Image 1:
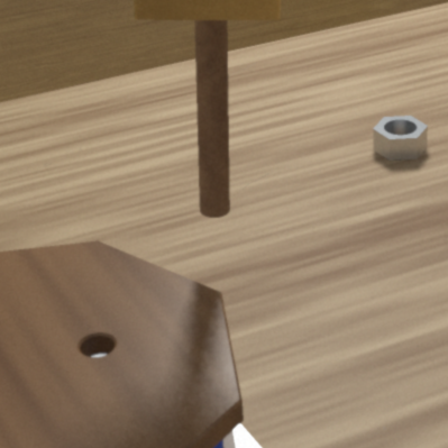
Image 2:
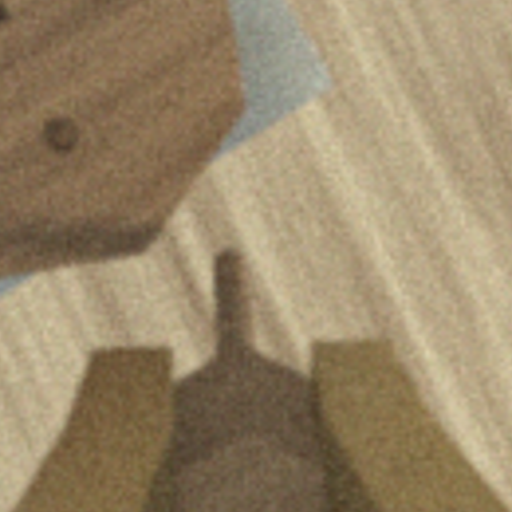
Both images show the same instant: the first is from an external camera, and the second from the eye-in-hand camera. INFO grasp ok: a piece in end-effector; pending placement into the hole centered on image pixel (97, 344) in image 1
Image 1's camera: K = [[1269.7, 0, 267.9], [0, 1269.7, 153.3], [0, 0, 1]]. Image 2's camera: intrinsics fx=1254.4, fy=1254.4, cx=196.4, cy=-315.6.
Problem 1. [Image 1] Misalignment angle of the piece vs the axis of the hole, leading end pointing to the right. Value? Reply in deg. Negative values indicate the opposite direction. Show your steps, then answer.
Leading end at (214, 210)
30 mm back along its center line: (211, 47)
If it were straight, that would be at (203, 48)
The difference has a component of 8.2 px to the right
At about 6.33 px/mm, that's 8.2 / 6.33 = 1.3 mm
Its tail end leans asin(1.3 / 30) = 2° that way, so its leading end points to the left
Answer: -2
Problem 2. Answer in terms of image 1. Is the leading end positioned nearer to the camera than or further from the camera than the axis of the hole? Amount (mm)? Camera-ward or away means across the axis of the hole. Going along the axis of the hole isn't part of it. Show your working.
Image 1: leading end at (214, 210), hole at (97, 344)
Image 2: leading end at (228, 265), hole at (58, 136)
Let g be the gap along the axis, d the offset away from image 1's camera, and s the offset to the right in image 1
s ≈ 20.9 mm
In image 1 it looks 19.4 mm out along the axis: 0.8 g + 0.6 d - 0.04 s = 19.4
In image 2 it looks 30.8 mm across the axis (right is positive): 0.88 d + 0.47 s = 30.8
Solving: g = 7.4 mm, d = 23.8 mm
Answer: further, 23.8 mm
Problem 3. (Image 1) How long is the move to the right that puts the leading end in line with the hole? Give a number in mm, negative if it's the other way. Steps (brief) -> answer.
Leading end at (214, 210), hole at (97, 344)
Gap along the axis ≈ 7.5 mm
Pushed straight in, it lands at (217, 246)
Its miss has a component of 128.9 px to the right
Scale that way ≈ 6.15 px/mm
Offset = 128.9 / 6.15 = 21.0 mm
Answer: -21.0
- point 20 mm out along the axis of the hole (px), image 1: (82, 235)
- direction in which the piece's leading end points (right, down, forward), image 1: [0.00, 0.88, 0.48]
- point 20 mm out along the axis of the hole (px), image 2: (43, 179)
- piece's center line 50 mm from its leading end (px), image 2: (246, 470)
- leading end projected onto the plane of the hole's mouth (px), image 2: (227, 246)
